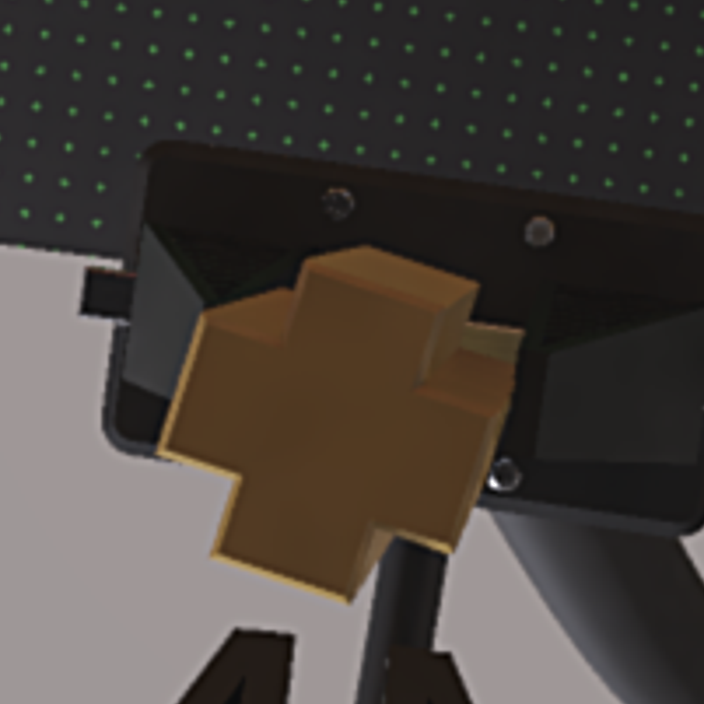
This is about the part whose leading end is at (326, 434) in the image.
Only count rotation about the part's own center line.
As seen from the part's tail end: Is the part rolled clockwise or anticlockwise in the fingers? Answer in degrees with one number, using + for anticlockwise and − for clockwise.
10.0

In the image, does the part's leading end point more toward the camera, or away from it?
Toward

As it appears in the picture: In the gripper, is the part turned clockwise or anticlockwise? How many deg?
Clockwise, 10.0°
